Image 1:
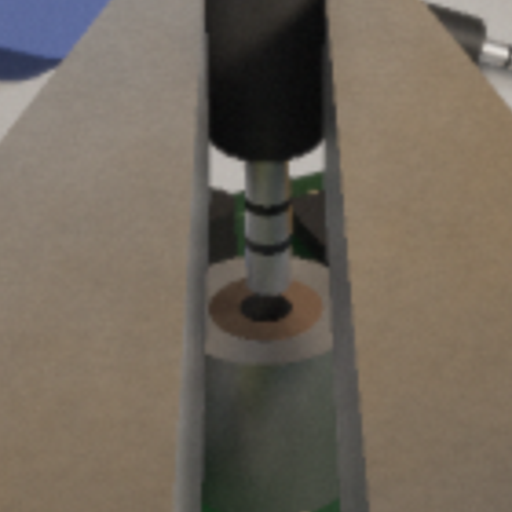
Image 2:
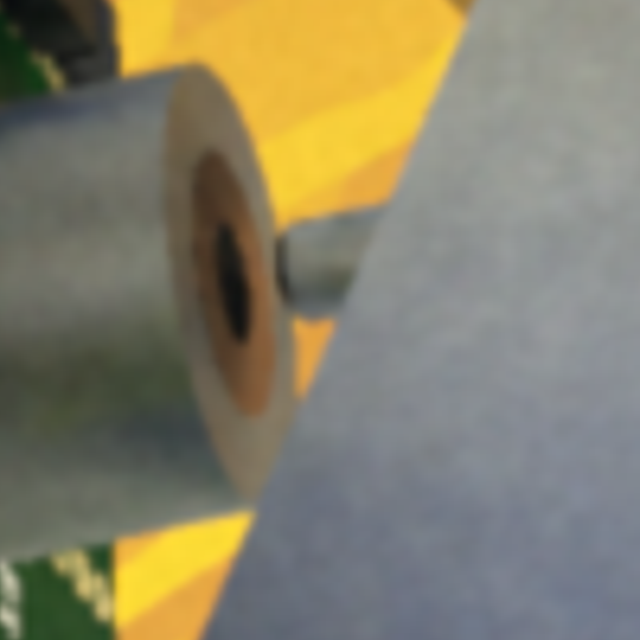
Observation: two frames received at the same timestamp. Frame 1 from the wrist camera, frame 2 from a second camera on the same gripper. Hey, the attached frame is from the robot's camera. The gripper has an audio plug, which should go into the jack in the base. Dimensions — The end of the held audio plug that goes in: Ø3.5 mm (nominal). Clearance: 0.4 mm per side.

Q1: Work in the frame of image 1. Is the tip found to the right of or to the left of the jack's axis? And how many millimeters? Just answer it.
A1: Right, 0.2 mm
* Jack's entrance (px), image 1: [265, 307]
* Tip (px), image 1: [268, 288]
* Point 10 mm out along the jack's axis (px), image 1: [264, 200]
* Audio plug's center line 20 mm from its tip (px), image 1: [265, 64]
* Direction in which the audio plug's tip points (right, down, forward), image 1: [0.01, 0.88, 0.47]
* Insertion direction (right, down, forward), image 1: [0.01, 0.88, 0.47]
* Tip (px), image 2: [284, 275]
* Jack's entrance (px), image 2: [232, 283]
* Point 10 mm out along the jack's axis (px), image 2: [511, 224]
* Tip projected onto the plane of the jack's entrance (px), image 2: [235, 286]
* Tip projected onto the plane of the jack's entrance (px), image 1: [268, 307]
